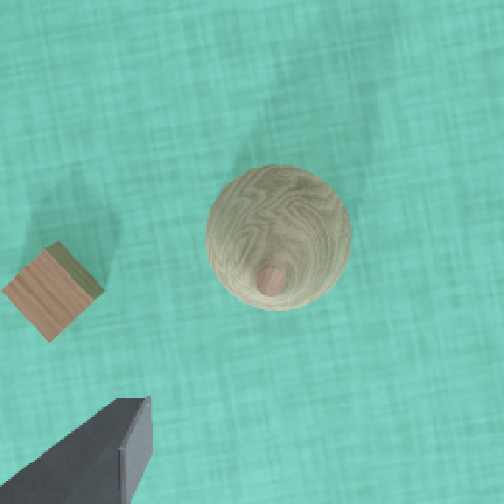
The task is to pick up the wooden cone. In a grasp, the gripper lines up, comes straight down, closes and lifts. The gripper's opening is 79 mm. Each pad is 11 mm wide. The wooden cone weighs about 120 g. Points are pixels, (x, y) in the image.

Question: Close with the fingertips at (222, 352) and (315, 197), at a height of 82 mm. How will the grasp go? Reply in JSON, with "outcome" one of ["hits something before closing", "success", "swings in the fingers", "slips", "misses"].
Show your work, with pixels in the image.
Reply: Way in: clear.
The fingers overlap it by 15 mm from their tips.
Width at the pads: 22 mm
Once gripped, the pads press on it about 20° from head-on.
Weight: about 120 g
Center of mass: (276, 248), 1 mm horizontally from the middle of where it's gripped
The pads can hold that.
Answer: {"outcome": "success"}
